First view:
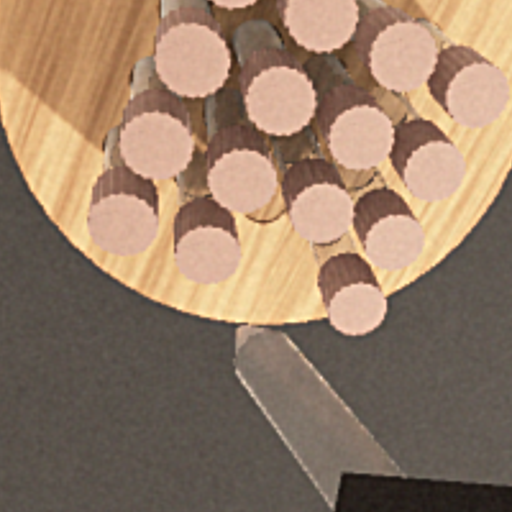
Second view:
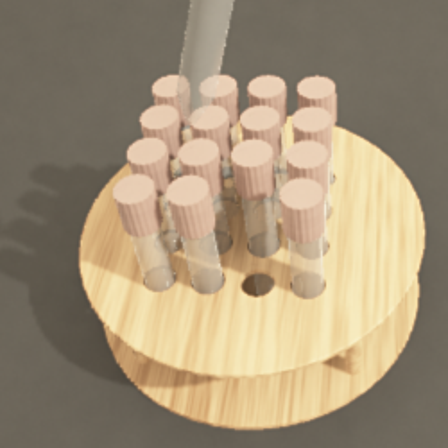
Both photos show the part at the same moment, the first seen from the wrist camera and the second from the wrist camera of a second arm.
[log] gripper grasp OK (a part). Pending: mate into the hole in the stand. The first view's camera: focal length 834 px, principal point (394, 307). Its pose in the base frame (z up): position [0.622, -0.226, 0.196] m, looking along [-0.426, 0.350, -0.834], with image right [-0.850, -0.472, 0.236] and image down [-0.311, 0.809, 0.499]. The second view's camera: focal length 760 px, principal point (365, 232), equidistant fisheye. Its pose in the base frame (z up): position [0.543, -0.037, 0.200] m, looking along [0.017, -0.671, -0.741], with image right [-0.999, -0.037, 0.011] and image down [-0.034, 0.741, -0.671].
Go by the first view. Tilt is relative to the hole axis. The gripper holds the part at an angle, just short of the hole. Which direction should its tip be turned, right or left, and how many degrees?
Right, 16 degrees
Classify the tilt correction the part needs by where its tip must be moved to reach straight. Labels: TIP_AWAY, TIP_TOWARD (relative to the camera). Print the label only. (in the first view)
TIP_AWAY
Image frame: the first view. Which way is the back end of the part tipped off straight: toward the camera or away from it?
The back end is tipped away from the camera.
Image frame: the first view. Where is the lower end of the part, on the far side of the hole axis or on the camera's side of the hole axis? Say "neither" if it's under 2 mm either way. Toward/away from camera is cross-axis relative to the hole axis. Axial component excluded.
Camera's side
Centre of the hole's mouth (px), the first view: (264, 202)
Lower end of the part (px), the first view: (243, 331)
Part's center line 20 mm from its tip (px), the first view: (299, 403)
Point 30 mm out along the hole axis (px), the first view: (281, 266)
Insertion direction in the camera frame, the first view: [-0.24, -0.50, 0.83]
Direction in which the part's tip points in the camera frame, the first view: [-0.50, -0.45, 0.74]
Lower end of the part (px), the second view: (191, 121)
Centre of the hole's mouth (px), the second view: (257, 283)
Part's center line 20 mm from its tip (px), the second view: (203, 46)
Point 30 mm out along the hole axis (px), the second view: (246, 209)
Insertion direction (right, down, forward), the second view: [-0.01, 0.67, 0.74]
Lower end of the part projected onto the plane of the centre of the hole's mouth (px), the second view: (222, 280)
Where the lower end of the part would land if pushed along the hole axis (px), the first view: (219, 182)
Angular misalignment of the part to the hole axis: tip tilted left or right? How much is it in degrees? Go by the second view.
16° left
